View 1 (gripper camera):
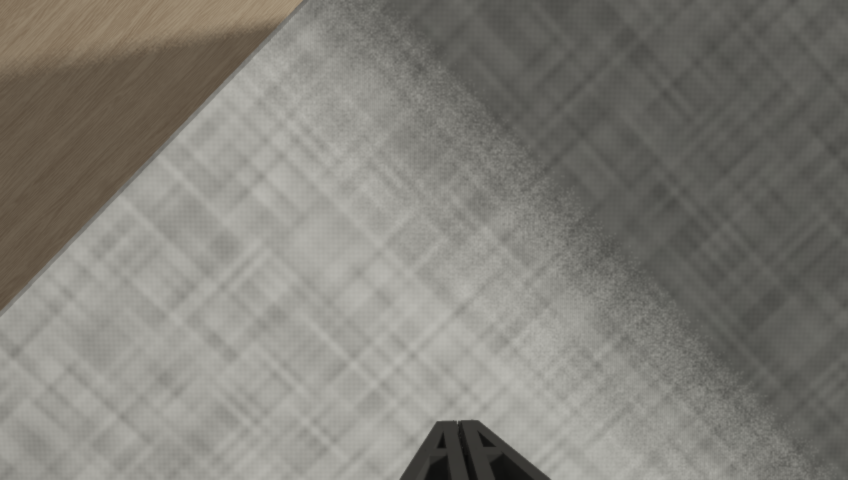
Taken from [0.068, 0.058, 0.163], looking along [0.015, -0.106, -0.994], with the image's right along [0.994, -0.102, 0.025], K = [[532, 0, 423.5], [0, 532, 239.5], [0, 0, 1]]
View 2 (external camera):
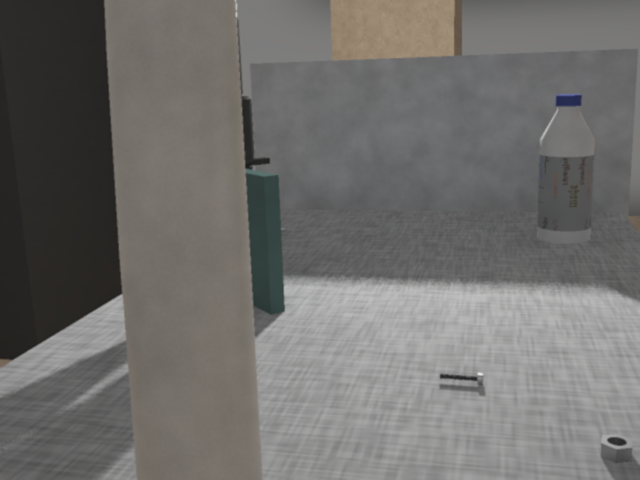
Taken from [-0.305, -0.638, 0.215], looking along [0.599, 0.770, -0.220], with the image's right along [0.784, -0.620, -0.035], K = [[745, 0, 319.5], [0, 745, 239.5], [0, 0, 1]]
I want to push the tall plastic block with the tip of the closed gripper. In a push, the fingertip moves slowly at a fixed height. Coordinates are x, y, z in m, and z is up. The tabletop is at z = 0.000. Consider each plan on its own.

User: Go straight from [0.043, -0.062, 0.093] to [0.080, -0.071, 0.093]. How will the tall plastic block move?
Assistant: It starts to tip over.

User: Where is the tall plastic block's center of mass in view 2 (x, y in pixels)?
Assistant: [259, 240]

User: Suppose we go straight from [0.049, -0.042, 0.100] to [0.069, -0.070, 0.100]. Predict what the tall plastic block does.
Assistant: It starts to tip over.
